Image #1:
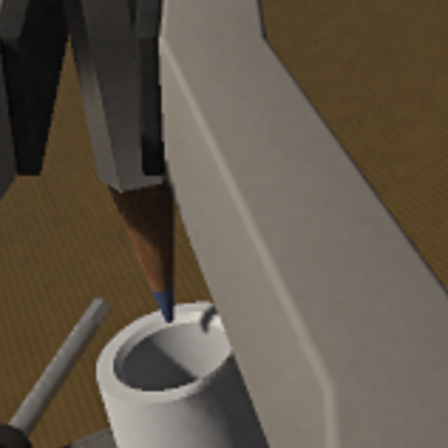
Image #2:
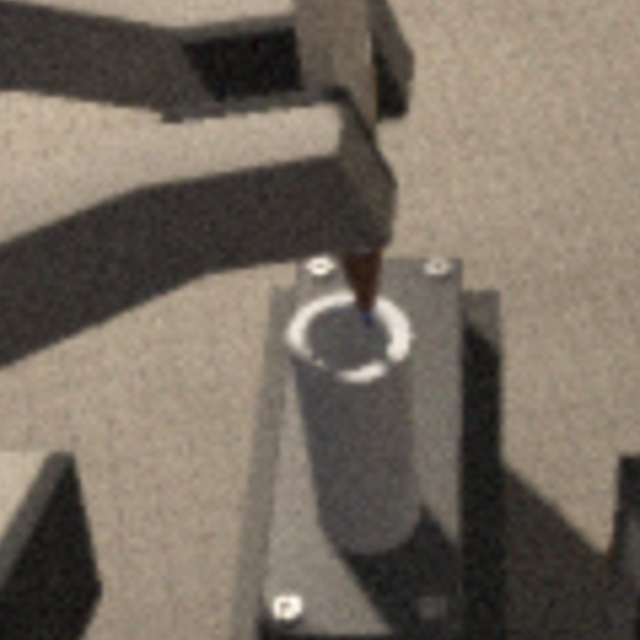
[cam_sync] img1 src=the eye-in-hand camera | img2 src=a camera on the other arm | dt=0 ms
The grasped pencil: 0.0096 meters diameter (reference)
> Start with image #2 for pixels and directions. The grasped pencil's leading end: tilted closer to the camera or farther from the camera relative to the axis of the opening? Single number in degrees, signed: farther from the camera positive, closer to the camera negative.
3
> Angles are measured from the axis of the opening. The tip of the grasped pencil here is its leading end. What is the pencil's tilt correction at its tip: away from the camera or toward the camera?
The tip needs 3° toward the camera.
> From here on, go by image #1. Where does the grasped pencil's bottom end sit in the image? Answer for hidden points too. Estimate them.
[169, 321]
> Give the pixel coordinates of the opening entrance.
[174, 350]
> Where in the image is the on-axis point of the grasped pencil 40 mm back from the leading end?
[109, 18]
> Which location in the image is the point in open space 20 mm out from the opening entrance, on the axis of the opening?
[134, 205]
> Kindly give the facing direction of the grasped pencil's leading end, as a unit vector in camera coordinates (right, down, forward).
[0.13, 0.94, 0.31]
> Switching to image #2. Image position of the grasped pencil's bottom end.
[368, 327]
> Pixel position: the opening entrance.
[349, 336]
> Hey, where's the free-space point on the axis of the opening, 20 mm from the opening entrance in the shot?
[338, 240]
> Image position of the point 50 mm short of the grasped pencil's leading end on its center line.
[337, 63]
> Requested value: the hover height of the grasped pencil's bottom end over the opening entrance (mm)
2.1 mm
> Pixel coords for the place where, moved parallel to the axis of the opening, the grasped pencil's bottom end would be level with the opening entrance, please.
[369, 336]
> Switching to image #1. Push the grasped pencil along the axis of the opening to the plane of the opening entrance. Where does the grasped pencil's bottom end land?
[173, 335]
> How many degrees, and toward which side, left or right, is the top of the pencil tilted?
3 degrees, right
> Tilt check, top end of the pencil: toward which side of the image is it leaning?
Right
